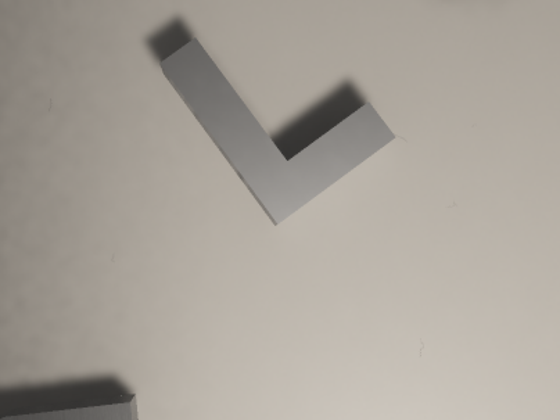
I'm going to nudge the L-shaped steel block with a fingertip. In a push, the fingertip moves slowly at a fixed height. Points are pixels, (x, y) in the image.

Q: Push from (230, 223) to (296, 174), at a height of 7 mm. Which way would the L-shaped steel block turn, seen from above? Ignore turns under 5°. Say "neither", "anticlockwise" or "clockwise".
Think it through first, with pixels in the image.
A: In the image, it goes mostly right.
The center of mass is at (270, 139).
The push's line passes below the center of mass.
Pushing right, below the center of mass, turns it counterclockwise.
Answer: anticlockwise
